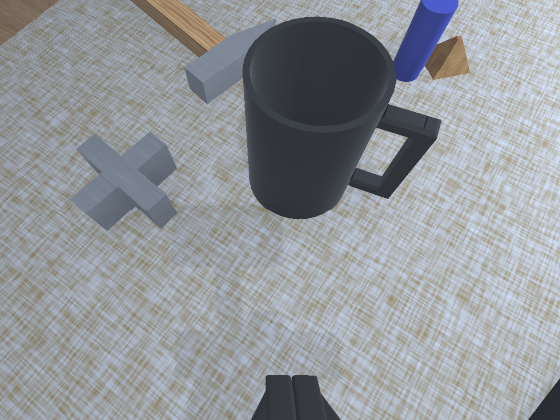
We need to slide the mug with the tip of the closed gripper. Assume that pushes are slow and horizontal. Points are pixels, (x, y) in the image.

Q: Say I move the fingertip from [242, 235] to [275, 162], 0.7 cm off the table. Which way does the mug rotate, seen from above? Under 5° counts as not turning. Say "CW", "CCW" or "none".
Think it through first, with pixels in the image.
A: In the image, it goes mostly up.
The center of mass is at [314, 143]. Projected to the push's height, it's at [306, 173].
The push's line passes left of the center of mass.
Pushing up, left of the center of mass, turns it clockwise.
Answer: CW
